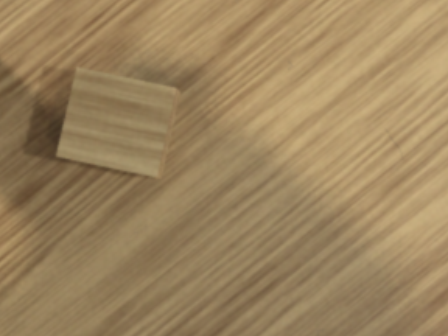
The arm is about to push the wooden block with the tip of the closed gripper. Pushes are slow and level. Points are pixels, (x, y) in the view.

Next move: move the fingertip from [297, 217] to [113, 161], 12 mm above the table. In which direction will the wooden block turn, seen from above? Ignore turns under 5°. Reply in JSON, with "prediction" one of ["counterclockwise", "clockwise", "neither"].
{"prediction": "clockwise"}
